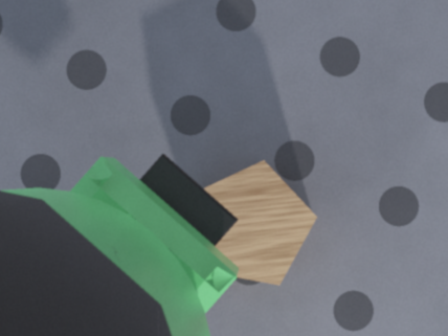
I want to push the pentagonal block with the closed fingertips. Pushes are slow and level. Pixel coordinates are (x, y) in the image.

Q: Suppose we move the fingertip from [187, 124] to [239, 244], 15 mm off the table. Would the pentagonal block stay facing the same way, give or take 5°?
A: No.
